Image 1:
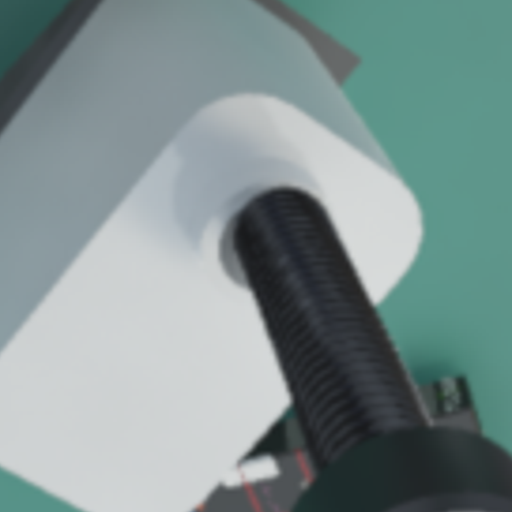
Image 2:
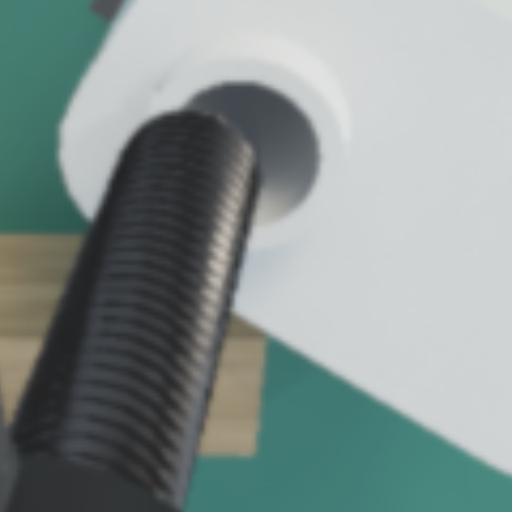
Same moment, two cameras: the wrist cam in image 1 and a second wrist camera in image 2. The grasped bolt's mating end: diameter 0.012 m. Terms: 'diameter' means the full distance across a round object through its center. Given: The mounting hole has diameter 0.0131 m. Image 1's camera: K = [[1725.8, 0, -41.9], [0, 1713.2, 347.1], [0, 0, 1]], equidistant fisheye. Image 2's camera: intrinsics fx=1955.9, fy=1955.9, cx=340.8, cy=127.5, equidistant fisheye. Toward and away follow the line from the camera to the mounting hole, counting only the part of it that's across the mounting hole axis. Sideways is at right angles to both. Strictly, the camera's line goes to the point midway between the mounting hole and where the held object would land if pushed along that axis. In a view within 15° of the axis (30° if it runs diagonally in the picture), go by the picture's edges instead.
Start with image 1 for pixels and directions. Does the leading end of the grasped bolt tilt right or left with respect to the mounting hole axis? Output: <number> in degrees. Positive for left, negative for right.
-2
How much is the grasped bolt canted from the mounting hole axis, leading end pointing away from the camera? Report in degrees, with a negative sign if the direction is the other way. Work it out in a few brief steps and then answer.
If it were straight, the grasped bolt would be seen about 30° from end-on
It's seen about 29° from end-on
Its tail end leans 30 - 29 = 1° towards the camera, so its leading end points away from the camera
Answer: 1
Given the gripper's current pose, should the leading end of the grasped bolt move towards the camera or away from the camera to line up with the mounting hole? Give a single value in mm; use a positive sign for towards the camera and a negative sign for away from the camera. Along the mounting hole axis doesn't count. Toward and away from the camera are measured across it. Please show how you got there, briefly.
Image 1: leading end at (281, 229), mounting hole at (272, 245)
Image 2: leading end at (189, 172), mounting hole at (241, 155)
Let g be the gap along the axis, d the offset away from image 1's camera, and s the offset to the right in image 1
s ≈ 1.8 mm
In image 1 it looks -1.2 mm out along the axis: 0.51 g + 0.86 d - 0.01 s = -1.2
In image 2 it looks 2.5 mm out along the axis: 0.38 g - 0.66 d - 0.65 s = 2.5
Solving: g = 3.6 mm, d = -3.5 mm
Answer: -3.5
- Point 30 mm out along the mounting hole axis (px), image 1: (336, 378)
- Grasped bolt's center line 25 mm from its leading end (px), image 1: (327, 336)
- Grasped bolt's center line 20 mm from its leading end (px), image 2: (152, 287)
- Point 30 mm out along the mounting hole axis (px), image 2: (198, 317)
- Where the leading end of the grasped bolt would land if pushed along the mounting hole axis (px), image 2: (195, 156)
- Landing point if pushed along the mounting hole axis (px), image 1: (274, 216)
